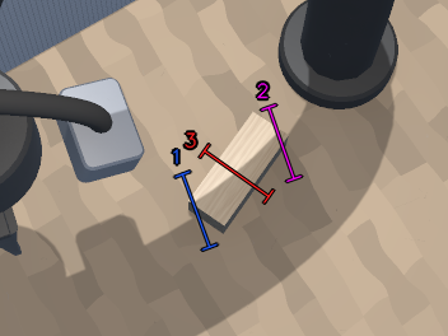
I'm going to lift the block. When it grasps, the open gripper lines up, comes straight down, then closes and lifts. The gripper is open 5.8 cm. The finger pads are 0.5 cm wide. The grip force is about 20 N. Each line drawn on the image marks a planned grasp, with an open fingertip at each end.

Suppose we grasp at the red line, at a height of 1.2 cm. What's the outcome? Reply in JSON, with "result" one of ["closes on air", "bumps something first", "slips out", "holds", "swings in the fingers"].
{"result": "holds"}
